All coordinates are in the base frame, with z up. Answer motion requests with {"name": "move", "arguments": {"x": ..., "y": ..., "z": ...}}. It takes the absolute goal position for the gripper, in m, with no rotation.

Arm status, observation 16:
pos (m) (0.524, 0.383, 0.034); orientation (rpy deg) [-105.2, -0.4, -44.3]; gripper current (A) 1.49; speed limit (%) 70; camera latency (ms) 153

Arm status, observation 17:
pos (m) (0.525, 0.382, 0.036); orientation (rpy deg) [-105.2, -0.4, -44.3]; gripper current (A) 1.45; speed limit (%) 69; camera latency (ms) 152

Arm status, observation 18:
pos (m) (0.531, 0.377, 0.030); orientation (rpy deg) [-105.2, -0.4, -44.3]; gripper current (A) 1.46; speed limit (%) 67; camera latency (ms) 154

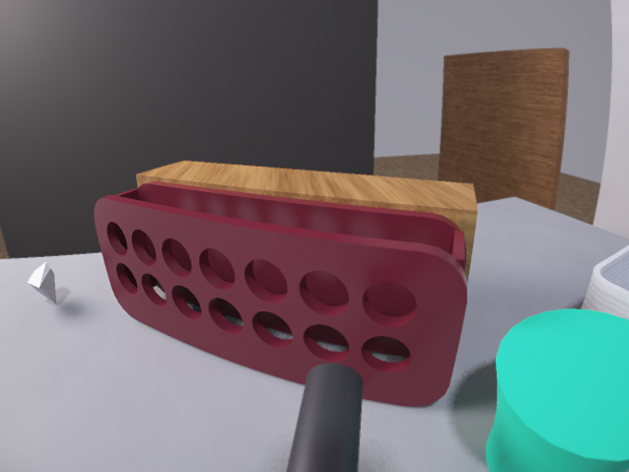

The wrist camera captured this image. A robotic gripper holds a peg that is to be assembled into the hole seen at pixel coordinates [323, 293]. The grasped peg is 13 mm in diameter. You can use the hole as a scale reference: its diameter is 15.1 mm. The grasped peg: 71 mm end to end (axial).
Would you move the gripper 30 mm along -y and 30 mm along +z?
{"name": "move", "arguments": {"x": 0.531, "y": 0.347, "z": 0.060}}
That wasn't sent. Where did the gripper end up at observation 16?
(0.524, 0.383, 0.034)
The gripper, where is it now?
(0.531, 0.377, 0.030)
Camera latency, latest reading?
154 ms
